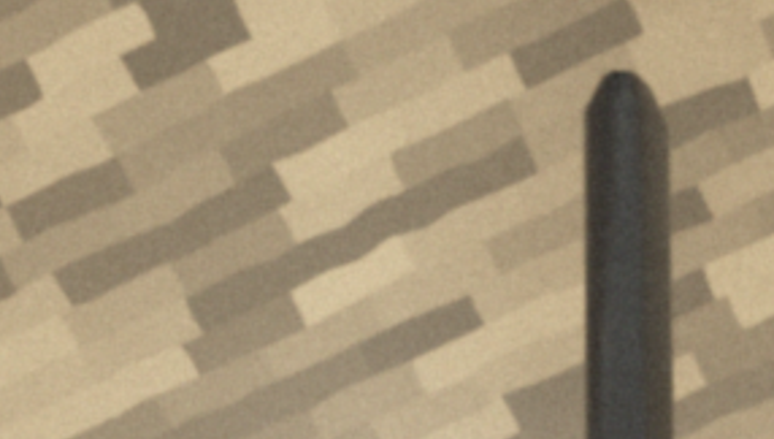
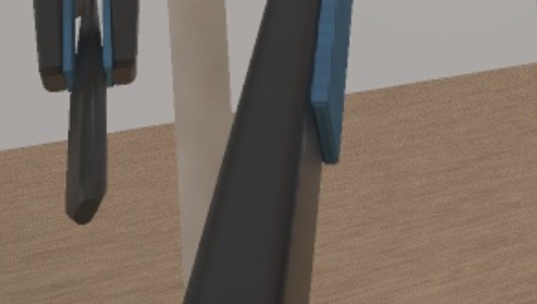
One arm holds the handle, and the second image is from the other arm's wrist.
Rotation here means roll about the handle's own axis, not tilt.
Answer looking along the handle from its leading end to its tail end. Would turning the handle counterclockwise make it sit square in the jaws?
Yes
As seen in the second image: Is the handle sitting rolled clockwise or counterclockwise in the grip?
Clockwise
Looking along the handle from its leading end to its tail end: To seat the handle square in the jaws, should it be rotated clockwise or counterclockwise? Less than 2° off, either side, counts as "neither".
Counterclockwise
